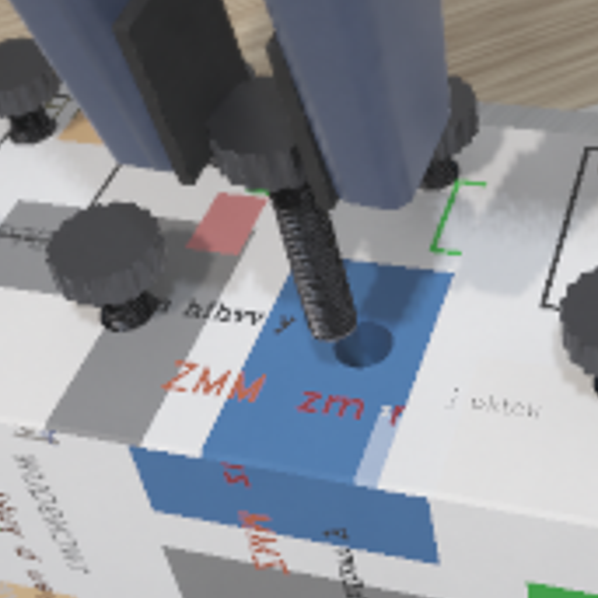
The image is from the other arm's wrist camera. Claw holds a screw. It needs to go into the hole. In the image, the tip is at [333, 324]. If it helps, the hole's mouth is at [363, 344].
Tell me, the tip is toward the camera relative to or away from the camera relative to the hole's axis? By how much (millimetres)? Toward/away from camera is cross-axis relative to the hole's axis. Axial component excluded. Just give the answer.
toward, 3.7 mm

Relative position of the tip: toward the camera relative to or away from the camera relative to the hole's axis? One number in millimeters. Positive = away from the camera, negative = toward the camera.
-3.7

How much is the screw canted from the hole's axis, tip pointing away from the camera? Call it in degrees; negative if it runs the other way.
-2

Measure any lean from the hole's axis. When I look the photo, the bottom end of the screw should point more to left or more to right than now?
left

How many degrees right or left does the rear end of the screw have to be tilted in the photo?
2° right.

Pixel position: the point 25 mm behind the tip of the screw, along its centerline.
[277, 126]

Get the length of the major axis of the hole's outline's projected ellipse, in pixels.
61 px

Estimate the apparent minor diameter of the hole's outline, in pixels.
45 px

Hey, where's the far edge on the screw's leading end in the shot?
[330, 307]

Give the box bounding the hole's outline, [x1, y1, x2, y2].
[333, 321, 393, 368]

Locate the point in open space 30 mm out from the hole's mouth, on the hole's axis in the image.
[317, 121]

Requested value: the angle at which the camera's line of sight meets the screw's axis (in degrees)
45°

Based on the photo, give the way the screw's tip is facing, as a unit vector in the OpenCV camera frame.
[0.14, 0.79, 0.60]

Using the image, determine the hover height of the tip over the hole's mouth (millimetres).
7.8 mm

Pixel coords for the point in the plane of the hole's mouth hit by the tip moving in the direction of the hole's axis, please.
[345, 376]
